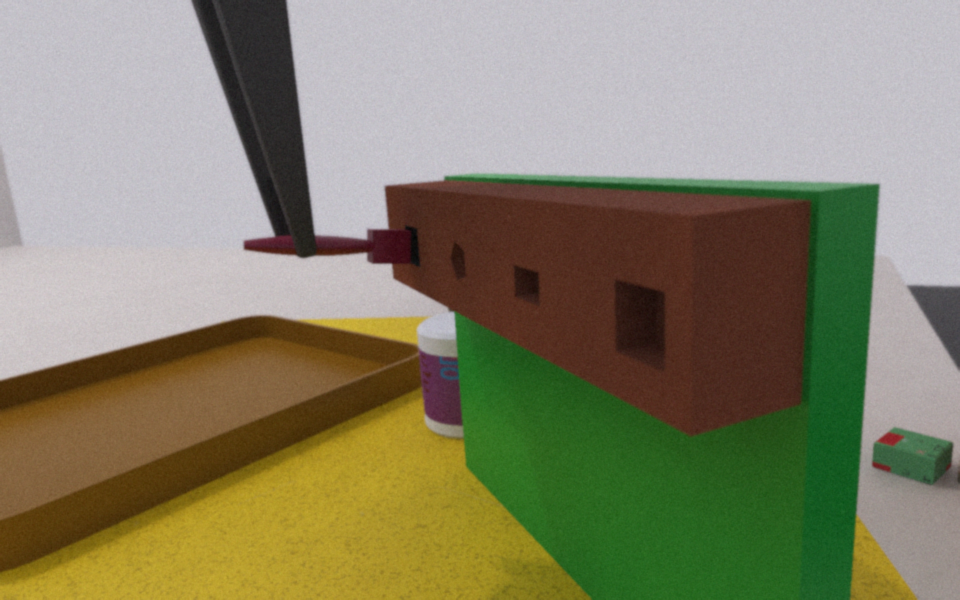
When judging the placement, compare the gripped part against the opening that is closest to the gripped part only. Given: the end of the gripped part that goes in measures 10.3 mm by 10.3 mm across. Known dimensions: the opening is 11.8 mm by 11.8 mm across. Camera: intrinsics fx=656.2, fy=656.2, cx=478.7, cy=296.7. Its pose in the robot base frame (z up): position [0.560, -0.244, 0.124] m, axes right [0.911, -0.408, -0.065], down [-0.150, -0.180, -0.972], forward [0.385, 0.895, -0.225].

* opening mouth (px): [412, 245]
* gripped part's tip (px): [406, 246]
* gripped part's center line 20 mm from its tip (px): [342, 245]
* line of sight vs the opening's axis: 72 degrees
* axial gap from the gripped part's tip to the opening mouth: 2 mm
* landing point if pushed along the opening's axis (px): [411, 245]
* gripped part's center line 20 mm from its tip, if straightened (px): [344, 254]
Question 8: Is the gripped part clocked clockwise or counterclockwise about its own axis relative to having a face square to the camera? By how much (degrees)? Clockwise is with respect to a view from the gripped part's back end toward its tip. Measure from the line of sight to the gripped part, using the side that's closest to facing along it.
3 degrees clockwise
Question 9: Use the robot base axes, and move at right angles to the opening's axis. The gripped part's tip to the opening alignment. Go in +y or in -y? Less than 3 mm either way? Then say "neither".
neither
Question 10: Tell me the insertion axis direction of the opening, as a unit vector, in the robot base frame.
[1.00, 0.00, 0.00]
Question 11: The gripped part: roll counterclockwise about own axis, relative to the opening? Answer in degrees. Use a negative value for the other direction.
3
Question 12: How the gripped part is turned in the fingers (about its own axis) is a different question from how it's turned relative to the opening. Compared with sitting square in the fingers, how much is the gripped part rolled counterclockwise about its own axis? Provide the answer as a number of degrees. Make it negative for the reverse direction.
-1
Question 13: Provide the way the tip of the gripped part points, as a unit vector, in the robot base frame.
[0.99, -0.08, -0.12]
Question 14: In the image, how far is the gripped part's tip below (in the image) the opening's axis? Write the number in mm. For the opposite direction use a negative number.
0
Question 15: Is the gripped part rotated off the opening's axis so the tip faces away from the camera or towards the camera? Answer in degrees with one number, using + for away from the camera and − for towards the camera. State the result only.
-4
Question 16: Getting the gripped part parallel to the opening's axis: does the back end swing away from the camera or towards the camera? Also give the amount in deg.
4 degrees towards
